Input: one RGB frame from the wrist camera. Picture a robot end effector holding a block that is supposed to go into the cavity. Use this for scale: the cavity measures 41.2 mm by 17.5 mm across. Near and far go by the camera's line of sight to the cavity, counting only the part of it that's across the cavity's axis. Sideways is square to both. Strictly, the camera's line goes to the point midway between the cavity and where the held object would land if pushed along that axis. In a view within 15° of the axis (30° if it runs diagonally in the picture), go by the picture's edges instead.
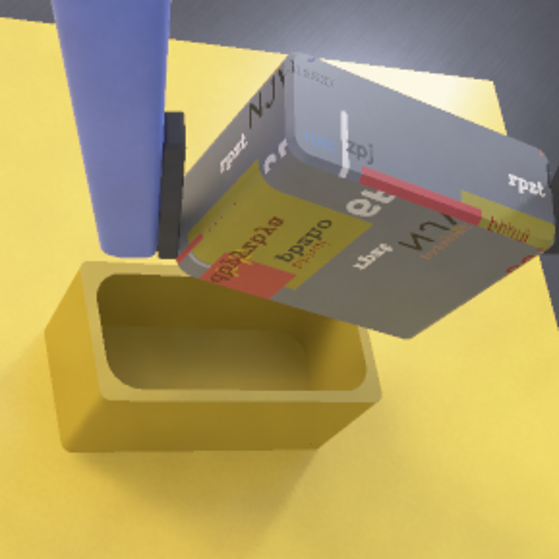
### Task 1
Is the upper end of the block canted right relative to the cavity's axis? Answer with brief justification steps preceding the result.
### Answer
Leading end at (298, 264)
20 mm back along its center line: (401, 176)
If it were straight, that would be at (385, 167)
The difference has a component of 17.8 px right
At about 8.87 px/mm, that's 17.8 / 8.87 = 2.0 mm
Its upper end leans asin(2.0 / 20) = 6° that way, so its leading end points left
Answer: Yes
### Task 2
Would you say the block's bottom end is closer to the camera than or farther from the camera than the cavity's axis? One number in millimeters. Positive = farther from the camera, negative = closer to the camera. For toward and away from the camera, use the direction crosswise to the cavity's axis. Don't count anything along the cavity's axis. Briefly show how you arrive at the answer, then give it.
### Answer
Leading end at (298, 264), cavity at (236, 333)
Gap along the axis ≈ 16.3 mm
Pushed straight in, it lands at (242, 327)
Its miss has a component of 8.4 px farther from the camera
Scale that way ≈ 5.62 px/mm
Offset = 8.4 / 5.62 = 1.5 mm
Answer: 1.5
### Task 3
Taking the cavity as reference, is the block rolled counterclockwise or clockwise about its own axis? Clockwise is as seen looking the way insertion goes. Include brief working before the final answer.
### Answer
Across its leading end, its midline runs from (176, 226) to (408, 299)
Matched to the cavity, that would run from (178, 249) to (405, 278)
So it's rolled about 10° clockwise
Answer: Clockwise
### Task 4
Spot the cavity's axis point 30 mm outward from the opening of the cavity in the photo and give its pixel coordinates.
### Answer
(349, 207)
